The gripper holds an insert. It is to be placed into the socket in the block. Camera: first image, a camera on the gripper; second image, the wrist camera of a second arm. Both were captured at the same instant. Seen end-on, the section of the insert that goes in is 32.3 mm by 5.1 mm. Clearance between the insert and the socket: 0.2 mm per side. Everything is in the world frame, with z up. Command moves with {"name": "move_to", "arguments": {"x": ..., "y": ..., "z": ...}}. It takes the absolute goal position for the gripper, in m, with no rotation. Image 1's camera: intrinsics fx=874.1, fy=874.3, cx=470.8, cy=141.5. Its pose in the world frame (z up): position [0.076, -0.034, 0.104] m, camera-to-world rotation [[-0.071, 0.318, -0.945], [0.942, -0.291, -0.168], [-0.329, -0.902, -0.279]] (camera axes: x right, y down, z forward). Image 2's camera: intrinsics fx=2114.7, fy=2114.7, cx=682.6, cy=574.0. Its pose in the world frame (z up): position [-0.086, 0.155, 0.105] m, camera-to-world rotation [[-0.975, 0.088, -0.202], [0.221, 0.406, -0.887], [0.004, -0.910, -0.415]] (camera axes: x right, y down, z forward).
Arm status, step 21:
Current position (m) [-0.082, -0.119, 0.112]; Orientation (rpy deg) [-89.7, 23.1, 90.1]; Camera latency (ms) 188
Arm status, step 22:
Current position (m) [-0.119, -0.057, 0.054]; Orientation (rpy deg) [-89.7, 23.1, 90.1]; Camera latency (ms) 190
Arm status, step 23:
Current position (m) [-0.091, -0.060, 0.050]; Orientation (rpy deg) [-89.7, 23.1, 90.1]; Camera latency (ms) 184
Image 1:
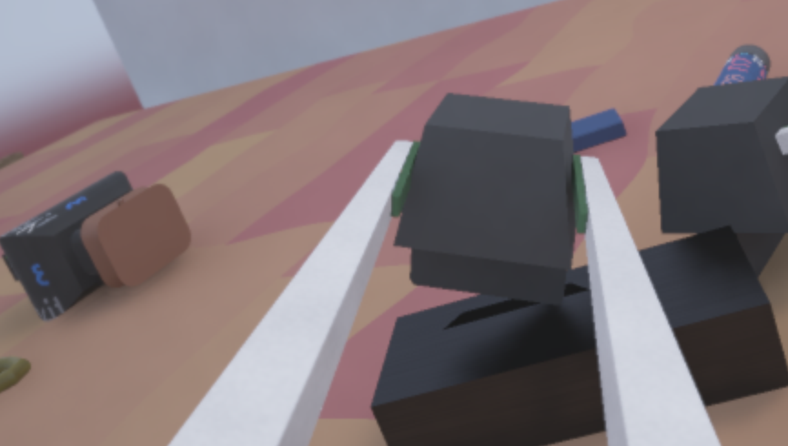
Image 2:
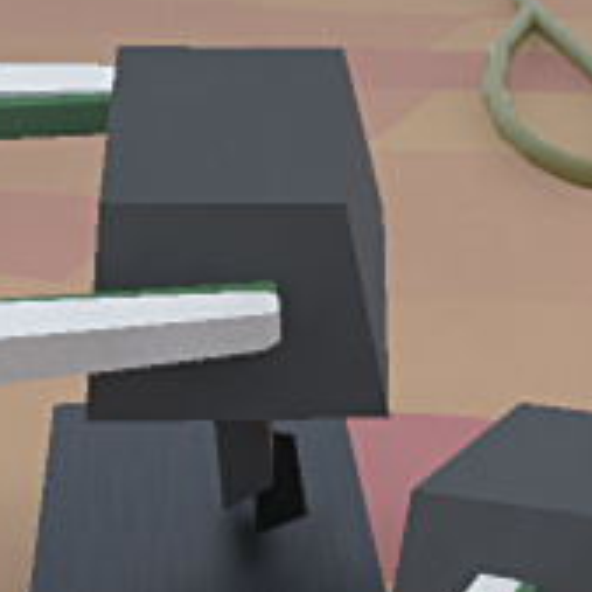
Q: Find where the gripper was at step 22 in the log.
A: [-0.119, -0.057, 0.054]
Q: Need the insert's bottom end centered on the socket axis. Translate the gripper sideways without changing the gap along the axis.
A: {"name": "move_to", "arguments": {"x": -0.093, "y": -0.056, "z": 0.050}}
